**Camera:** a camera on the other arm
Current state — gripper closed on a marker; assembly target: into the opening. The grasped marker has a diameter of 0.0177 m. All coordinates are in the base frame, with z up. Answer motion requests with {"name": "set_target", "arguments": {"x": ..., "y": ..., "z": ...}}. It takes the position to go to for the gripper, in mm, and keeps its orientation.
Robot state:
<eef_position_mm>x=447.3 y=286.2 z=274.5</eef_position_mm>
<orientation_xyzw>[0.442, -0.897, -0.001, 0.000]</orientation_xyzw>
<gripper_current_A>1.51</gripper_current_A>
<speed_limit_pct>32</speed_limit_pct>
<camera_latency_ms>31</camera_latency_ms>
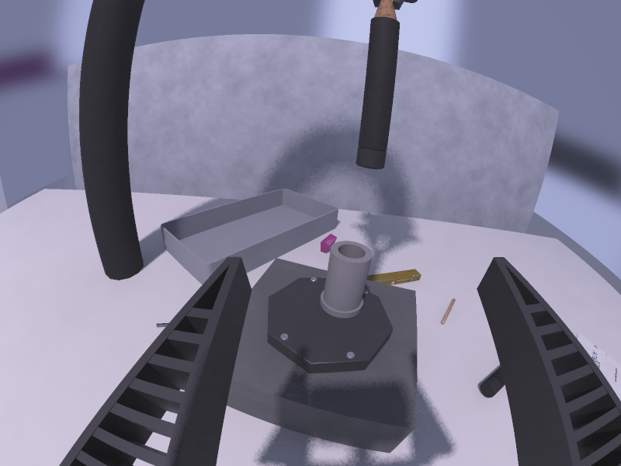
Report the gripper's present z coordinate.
274.5

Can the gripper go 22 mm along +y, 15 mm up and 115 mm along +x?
{"name": "set_target", "arguments": {"x": 562.3, "y": 308.2, "z": 289.5}}
